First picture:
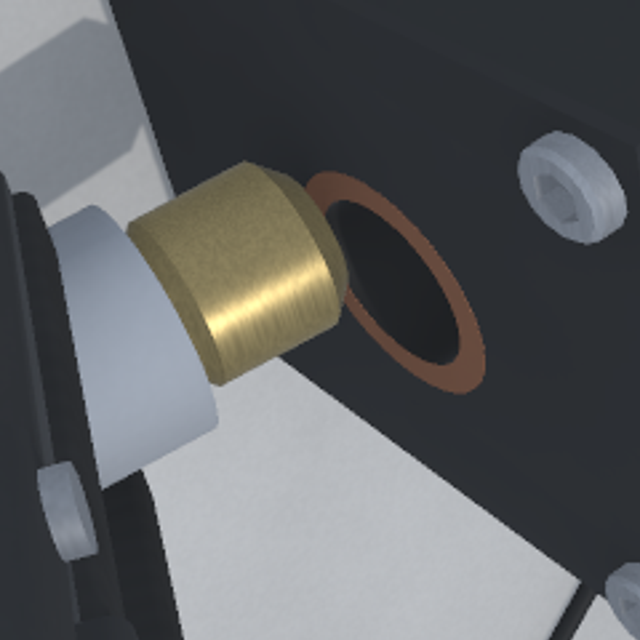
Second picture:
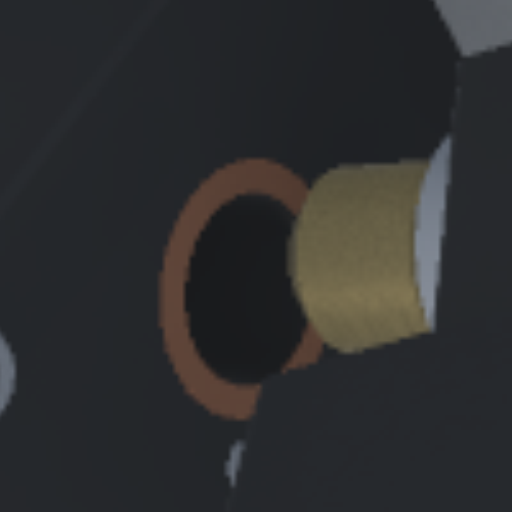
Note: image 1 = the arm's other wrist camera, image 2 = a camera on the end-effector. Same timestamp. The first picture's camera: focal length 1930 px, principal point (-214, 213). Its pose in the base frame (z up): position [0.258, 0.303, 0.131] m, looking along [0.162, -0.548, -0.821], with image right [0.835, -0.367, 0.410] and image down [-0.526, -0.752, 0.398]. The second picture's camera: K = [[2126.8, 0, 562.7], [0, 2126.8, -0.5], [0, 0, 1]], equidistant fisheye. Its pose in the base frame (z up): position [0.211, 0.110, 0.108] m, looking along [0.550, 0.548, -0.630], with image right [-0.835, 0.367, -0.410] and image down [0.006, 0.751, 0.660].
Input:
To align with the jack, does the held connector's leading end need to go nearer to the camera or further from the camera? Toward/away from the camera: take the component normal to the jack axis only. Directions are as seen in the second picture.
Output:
Nearer

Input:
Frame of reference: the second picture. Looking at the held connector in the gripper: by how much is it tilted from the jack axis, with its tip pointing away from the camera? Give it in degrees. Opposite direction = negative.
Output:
-5

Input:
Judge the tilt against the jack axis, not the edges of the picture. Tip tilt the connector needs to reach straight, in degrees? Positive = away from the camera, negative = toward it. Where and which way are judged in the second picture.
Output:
+5°

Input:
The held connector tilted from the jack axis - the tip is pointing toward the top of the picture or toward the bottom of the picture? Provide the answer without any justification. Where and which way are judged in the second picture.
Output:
Down

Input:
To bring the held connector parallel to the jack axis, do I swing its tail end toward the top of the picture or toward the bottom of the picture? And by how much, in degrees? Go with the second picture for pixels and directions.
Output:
6 degrees down
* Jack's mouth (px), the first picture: (390, 282)
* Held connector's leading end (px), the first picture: (310, 231)
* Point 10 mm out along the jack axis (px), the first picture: (284, 354)
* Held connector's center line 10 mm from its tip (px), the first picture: (196, 292)
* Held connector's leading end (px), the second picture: (326, 260)
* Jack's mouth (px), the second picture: (251, 289)
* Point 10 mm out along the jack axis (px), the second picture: (355, 300)
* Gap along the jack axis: 1.8 mm
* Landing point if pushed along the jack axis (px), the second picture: (308, 259)
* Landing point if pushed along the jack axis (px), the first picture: (329, 218)

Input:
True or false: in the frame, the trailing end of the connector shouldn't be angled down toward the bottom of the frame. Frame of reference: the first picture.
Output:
False

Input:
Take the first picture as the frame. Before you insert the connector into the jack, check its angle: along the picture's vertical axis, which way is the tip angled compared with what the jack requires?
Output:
Down

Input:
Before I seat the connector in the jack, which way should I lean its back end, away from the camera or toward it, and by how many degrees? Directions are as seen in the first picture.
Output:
Toward the camera, by 6 degrees.
